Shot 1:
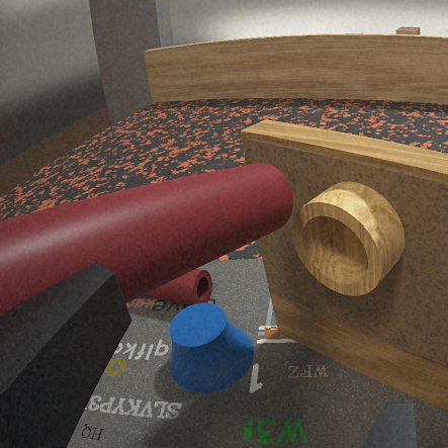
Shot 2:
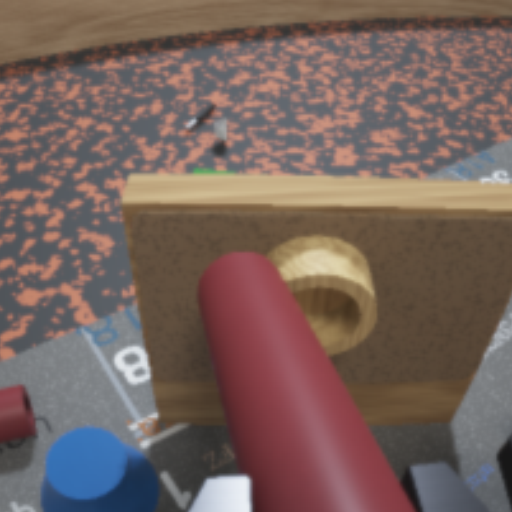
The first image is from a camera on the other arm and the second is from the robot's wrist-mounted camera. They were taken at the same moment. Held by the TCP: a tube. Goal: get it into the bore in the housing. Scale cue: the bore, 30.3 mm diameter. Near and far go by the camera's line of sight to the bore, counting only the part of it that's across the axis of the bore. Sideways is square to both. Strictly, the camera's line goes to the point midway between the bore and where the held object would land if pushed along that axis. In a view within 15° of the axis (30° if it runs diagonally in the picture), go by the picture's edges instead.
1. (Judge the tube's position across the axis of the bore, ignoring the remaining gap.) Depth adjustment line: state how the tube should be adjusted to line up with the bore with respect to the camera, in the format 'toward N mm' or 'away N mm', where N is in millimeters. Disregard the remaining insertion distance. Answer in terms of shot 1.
toward 4.8 mm
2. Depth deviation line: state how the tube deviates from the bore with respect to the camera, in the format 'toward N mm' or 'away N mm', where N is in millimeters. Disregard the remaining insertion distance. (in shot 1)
away 4.8 mm
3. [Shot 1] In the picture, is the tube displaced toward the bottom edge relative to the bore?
No
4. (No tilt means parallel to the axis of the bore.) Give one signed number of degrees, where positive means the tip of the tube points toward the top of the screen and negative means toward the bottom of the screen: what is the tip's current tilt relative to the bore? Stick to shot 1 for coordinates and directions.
-6
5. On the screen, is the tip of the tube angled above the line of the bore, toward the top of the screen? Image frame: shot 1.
No
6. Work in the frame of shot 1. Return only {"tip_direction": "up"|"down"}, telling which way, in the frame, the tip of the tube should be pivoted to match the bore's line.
{"tip_direction": "up"}
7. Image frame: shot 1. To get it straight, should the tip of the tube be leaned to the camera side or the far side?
Lean it 21° to the camera side.
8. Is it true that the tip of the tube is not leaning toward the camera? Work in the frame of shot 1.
Yes
